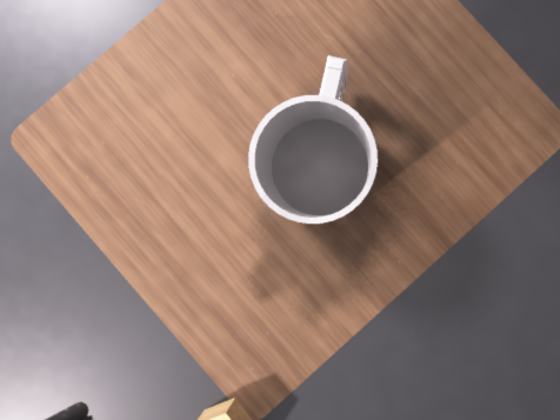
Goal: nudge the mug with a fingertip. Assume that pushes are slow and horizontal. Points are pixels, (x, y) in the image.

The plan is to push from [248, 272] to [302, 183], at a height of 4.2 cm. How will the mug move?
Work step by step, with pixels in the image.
In the image, it goes mostly up.
The center of mass is at [319, 155].
The push's line passes through the center of mass.
Pushing up, through the center of mass, slides it with almost no turn.
Answer: It slides along with almost no turn.
